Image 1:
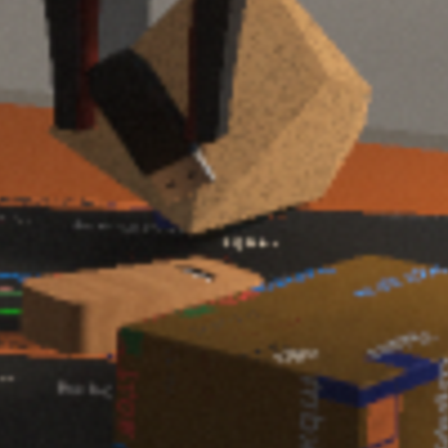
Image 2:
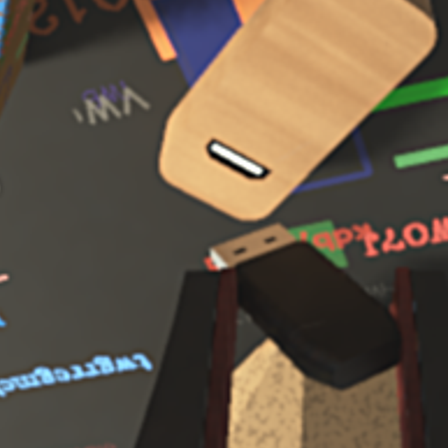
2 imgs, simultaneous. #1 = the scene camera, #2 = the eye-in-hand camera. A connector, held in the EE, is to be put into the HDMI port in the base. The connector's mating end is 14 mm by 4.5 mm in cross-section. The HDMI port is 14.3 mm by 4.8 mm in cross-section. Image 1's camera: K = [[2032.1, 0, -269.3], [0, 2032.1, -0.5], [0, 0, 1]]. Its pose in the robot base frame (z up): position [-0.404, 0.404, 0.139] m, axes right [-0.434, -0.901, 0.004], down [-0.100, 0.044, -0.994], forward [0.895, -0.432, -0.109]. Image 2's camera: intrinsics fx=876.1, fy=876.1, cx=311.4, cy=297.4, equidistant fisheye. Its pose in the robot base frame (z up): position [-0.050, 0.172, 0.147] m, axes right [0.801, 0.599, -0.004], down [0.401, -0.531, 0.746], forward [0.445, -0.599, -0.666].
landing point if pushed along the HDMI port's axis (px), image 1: (190, 268)
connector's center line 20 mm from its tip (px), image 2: (300, 298)
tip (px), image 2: (245, 245)
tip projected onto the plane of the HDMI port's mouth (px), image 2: (251, 172)
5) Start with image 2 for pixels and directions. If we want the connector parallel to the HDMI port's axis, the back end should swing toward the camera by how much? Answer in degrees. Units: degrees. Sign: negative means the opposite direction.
-18
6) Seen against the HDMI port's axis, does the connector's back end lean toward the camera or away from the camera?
toward
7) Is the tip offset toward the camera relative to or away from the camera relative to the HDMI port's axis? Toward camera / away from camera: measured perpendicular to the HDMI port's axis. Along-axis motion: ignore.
away
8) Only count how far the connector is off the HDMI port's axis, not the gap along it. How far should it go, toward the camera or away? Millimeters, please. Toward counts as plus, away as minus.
+2 mm
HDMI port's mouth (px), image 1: (198, 272)
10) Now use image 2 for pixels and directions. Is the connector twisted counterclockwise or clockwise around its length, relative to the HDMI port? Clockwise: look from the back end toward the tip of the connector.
counterclockwise
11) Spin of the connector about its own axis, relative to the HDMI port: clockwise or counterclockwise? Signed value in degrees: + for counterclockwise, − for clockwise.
+37
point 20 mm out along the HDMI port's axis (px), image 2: (229, 231)
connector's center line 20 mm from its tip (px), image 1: (150, 125)
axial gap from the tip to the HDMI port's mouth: 21 mm
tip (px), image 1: (192, 190)
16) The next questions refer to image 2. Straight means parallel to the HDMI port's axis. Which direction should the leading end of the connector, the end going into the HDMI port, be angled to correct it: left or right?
right
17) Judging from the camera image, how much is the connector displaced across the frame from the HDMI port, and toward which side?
3 mm toward the right
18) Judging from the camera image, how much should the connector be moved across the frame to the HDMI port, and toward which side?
3 mm toward the left
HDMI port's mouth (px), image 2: (236, 161)
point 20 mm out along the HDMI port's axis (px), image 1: (200, 195)
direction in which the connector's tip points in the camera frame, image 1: [0.55, 0.83, 0.03]
